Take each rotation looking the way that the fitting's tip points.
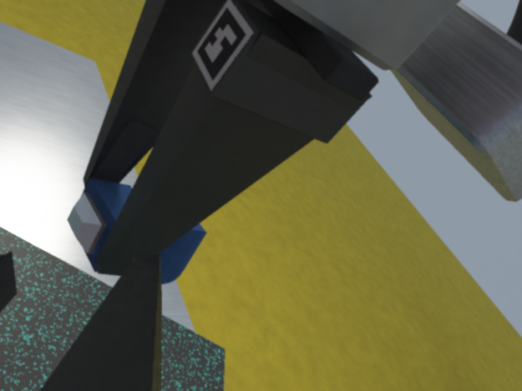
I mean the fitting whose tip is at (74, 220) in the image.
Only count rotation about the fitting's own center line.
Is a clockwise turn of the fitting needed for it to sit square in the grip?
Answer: no

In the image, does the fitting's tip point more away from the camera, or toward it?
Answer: toward
